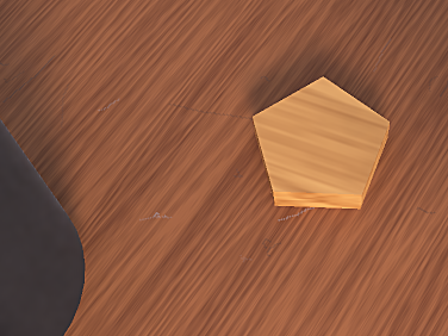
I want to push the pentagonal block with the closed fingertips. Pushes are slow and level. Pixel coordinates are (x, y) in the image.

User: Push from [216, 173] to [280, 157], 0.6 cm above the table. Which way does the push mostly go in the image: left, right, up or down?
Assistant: right

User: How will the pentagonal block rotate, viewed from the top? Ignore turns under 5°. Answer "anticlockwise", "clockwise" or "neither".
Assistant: neither
